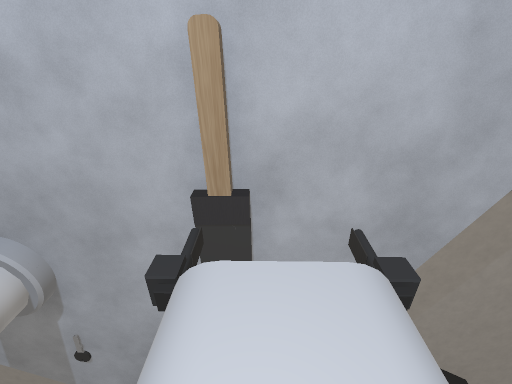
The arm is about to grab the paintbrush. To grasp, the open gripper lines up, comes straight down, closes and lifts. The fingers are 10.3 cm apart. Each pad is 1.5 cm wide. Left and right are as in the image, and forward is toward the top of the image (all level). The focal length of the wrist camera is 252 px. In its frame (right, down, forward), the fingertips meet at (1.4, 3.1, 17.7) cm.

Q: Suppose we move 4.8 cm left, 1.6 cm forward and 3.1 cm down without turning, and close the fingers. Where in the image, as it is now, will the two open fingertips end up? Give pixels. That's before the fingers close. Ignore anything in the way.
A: (148, 194) and (278, 194)

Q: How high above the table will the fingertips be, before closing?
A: 0.9 cm

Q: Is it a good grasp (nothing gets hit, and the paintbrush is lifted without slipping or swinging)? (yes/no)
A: yes
